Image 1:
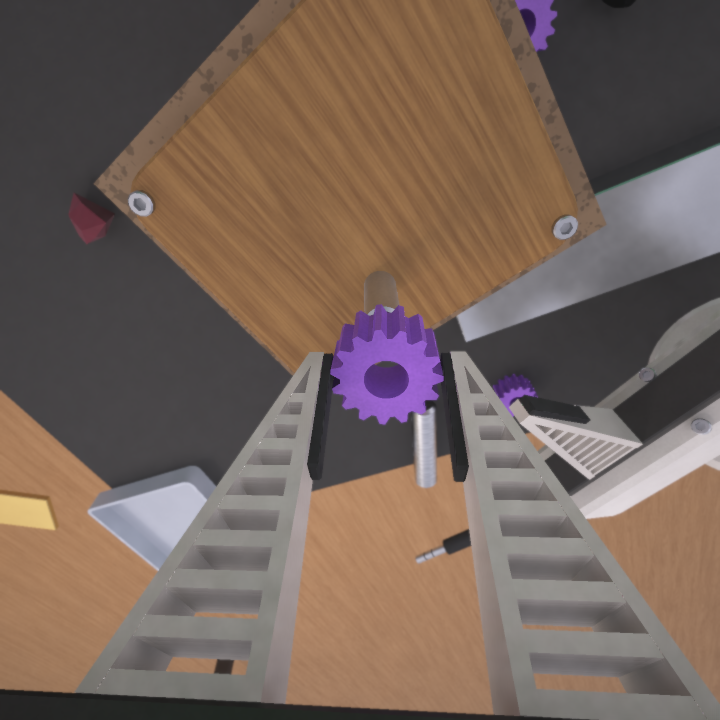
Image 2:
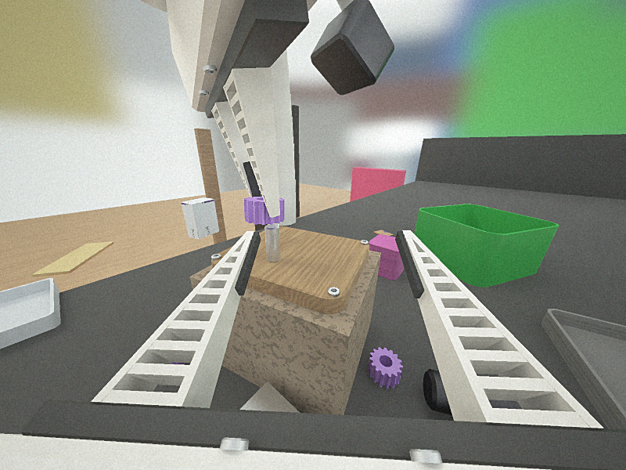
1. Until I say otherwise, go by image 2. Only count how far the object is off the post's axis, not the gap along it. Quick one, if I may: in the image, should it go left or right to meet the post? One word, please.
right

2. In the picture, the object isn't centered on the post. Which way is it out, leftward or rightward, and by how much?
Leftward, 3.9 mm

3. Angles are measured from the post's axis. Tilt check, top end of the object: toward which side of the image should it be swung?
Left

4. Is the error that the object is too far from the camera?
No

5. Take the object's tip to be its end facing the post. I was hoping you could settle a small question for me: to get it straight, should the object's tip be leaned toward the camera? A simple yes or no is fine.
No

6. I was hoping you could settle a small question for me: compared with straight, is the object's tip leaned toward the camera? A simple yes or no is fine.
Yes

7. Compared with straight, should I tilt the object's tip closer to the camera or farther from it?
Farther from the camera.
